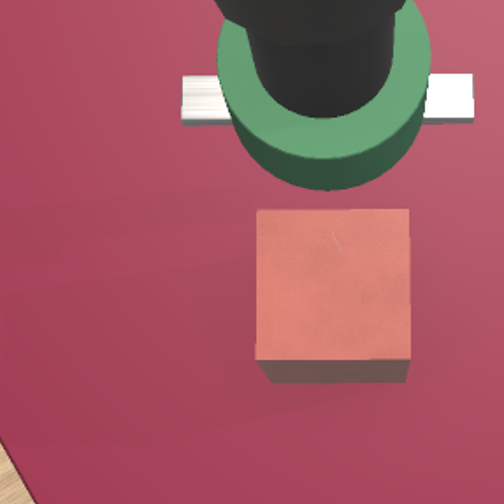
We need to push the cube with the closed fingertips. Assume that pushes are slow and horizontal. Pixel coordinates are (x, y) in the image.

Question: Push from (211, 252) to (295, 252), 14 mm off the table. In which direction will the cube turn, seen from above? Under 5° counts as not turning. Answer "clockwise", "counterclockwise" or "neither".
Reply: clockwise
